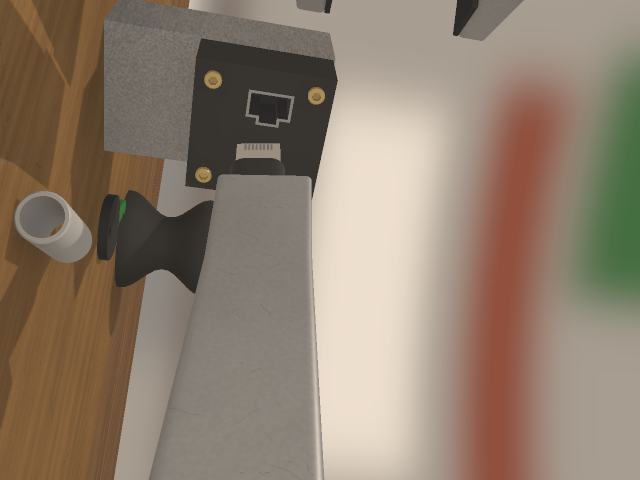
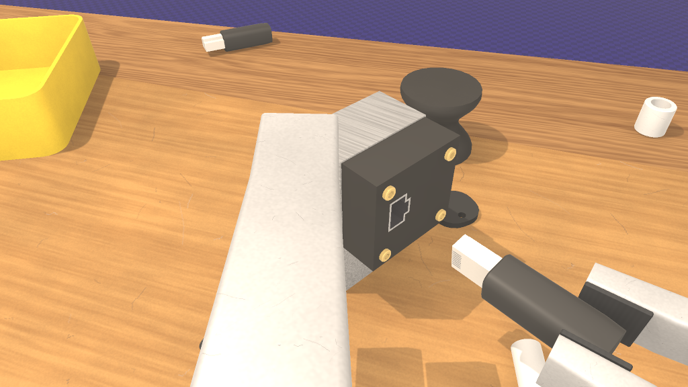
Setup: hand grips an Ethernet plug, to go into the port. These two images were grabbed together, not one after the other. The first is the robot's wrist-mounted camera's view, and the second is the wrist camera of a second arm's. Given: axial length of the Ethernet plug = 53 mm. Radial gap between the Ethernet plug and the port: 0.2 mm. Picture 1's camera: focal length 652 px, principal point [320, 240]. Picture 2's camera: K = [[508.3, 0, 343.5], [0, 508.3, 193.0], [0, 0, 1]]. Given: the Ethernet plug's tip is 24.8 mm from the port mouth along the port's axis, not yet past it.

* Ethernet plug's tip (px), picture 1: [259, 154]
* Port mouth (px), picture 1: [269, 106]
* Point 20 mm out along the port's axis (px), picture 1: [269, 136]
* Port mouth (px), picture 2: [397, 212]
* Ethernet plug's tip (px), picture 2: [457, 250]
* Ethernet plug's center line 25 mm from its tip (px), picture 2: [521, 293]
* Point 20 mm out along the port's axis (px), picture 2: [440, 242]
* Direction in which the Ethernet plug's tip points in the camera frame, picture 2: [-0.67, -0.48, 0.56]
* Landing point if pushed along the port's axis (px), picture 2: [403, 213]
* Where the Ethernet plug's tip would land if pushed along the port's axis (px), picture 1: [260, 115]
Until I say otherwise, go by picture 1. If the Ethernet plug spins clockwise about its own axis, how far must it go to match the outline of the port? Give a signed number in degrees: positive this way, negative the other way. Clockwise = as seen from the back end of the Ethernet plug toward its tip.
+9
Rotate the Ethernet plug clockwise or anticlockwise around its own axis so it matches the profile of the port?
Clockwise
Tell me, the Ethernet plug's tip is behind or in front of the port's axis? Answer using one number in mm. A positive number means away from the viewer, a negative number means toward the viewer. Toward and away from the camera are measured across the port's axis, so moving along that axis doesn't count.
+3.1
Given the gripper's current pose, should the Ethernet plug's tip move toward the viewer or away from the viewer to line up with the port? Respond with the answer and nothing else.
Toward
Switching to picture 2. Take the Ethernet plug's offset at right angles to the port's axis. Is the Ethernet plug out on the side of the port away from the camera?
Yes
